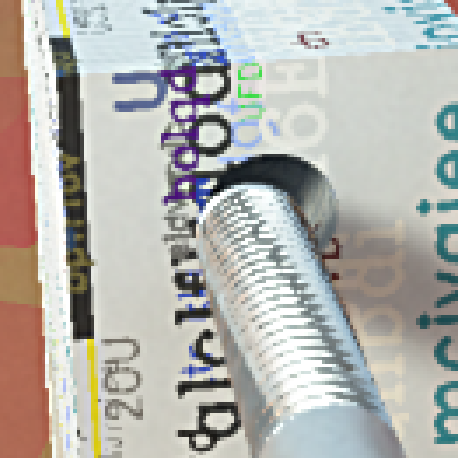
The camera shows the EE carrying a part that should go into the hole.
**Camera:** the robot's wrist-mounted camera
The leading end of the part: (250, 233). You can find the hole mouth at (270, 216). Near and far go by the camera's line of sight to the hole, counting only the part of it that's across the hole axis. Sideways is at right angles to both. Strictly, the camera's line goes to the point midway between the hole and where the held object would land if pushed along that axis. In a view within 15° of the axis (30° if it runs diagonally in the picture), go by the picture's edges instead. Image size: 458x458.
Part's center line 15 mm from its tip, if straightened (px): (294, 339)
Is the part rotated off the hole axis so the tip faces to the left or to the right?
Right
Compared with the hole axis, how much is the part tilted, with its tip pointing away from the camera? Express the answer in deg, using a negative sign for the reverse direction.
1.0
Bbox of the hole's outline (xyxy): [203, 153, 337, 278]
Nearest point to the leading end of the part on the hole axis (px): (275, 227)
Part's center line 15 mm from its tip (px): (286, 338)
